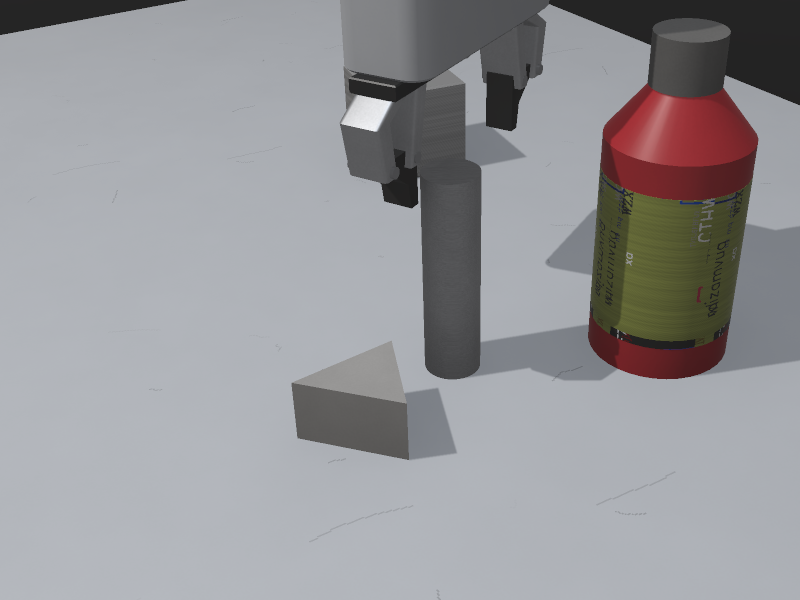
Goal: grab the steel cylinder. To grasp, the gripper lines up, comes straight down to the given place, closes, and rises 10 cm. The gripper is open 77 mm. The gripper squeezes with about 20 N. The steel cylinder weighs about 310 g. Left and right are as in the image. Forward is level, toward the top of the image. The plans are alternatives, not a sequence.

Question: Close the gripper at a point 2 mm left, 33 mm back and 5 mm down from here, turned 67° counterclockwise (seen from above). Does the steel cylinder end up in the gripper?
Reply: Yes

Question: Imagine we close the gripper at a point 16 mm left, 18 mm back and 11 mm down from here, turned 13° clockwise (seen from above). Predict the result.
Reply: A finger catches its edge, and pushes it aside.

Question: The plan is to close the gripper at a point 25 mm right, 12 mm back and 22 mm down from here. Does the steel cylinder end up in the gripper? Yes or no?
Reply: No
